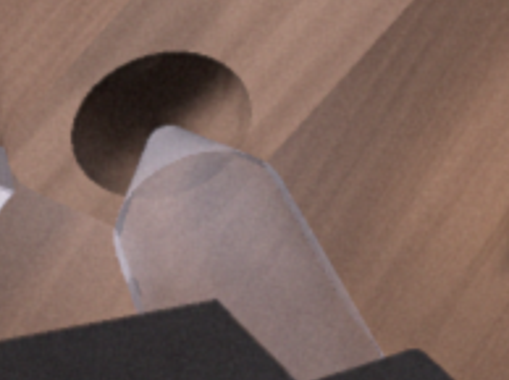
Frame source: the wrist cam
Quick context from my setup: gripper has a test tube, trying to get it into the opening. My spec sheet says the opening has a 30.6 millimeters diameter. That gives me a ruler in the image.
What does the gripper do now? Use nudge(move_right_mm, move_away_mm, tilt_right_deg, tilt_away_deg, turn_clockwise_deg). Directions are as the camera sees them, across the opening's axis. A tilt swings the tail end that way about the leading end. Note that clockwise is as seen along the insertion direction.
nudge(0.7, -0.9, 0, 0, 0)

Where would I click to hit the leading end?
(168, 142)

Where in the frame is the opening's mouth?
(165, 126)

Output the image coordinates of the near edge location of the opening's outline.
(133, 59)

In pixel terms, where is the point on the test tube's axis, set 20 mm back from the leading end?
(197, 207)

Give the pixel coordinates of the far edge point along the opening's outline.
(193, 188)

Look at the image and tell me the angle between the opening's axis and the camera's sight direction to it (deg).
35°

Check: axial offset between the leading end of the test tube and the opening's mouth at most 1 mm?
No

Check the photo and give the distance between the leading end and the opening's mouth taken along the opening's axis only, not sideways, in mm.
3 mm

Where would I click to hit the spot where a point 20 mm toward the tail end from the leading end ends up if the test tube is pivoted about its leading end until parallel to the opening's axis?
(198, 207)

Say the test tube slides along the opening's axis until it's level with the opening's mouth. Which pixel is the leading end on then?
(163, 132)
